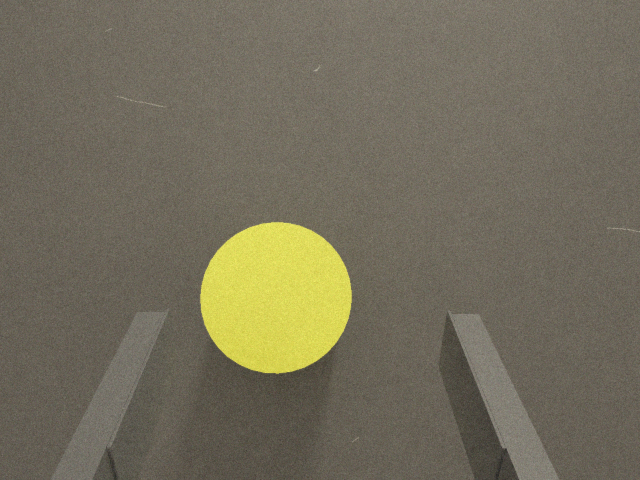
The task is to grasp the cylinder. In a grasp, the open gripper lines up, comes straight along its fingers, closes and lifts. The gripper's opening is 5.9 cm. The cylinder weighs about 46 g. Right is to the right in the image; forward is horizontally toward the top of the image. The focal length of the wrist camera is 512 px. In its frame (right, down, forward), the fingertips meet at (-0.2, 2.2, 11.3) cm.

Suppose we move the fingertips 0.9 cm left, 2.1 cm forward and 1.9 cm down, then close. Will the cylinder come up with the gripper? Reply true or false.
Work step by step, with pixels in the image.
Open fingertips: (163, 259) and (386, 261)
Their height above the table: 4.7 cm
Way in: clear.
Between the pads: nothing. They close 0.8 cm short of it.
Answer: false
